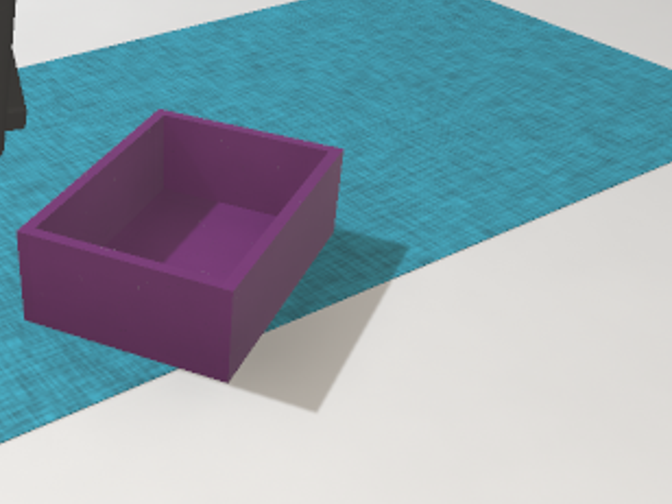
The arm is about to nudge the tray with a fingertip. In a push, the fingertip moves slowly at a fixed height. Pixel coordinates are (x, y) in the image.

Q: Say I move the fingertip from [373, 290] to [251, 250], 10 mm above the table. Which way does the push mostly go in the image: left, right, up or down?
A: left

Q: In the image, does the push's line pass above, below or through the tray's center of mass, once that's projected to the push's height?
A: Above it

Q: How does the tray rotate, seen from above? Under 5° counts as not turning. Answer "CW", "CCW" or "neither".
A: CCW
